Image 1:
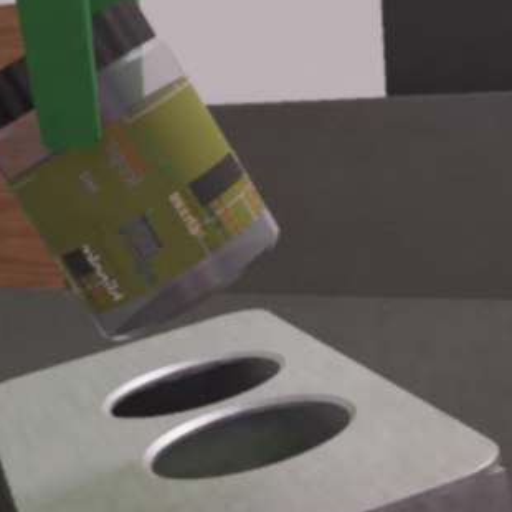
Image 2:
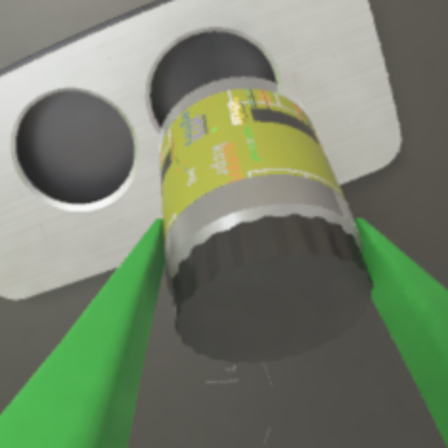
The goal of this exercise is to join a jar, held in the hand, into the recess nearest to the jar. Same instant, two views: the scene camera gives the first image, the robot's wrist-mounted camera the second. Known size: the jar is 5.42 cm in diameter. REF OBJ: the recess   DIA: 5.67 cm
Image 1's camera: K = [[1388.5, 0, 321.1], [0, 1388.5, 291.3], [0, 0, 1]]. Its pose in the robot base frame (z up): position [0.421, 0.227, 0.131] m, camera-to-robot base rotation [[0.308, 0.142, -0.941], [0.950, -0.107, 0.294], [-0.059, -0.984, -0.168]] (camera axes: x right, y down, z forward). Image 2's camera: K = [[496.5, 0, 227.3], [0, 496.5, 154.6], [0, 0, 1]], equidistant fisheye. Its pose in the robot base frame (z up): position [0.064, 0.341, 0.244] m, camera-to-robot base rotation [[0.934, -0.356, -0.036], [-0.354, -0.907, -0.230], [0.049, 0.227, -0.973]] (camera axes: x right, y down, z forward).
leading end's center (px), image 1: (194, 287)
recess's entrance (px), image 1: (249, 434)
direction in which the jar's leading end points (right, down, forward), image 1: [0.50, 0.84, 0.21]
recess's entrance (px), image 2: (214, 95)
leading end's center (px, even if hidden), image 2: (235, 139)
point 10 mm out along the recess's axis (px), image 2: (216, 102)
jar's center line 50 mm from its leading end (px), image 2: (261, 248)
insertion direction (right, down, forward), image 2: [-0.11, -0.39, 0.92]
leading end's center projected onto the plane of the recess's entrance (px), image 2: (222, 103)
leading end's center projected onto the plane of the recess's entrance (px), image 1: (234, 441)

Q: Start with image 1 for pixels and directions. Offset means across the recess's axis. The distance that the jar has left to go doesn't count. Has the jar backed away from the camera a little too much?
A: No

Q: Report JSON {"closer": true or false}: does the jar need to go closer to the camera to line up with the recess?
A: {"closer": false}

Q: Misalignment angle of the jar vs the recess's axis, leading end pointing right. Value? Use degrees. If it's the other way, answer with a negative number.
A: 17.0

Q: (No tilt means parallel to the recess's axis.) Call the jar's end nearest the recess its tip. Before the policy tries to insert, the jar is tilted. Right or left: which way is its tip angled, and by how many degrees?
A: Right, 17.0 degrees

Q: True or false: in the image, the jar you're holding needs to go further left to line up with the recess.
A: False
